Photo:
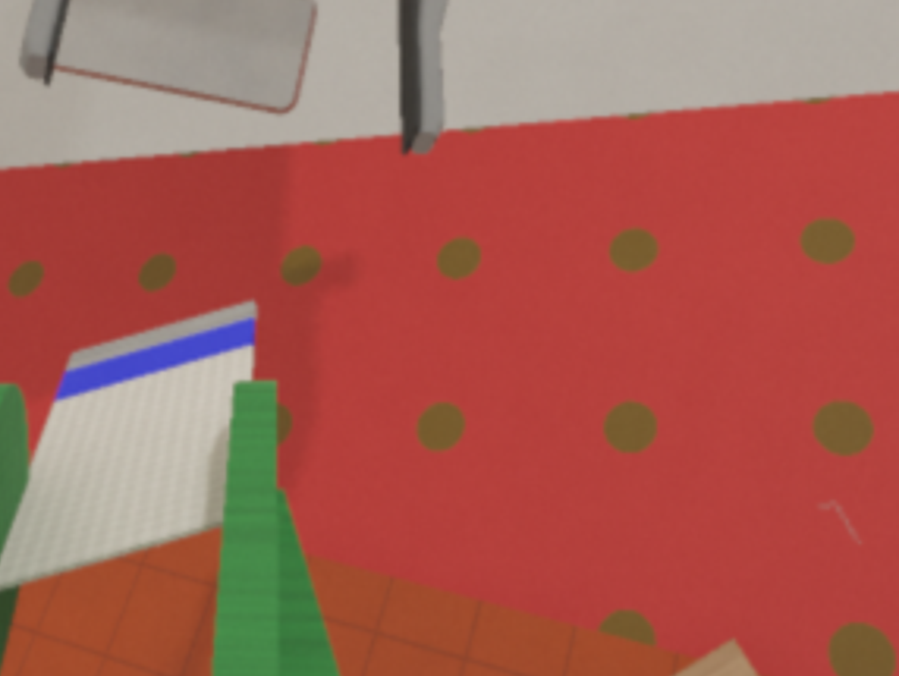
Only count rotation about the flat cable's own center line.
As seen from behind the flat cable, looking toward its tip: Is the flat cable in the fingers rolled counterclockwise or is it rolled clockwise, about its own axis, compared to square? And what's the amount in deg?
counterclockwise, 16°

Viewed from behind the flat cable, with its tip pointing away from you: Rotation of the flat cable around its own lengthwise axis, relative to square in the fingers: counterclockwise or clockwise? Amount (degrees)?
counterclockwise, 16°

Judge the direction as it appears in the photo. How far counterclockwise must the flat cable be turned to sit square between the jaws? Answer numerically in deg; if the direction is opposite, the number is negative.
-16
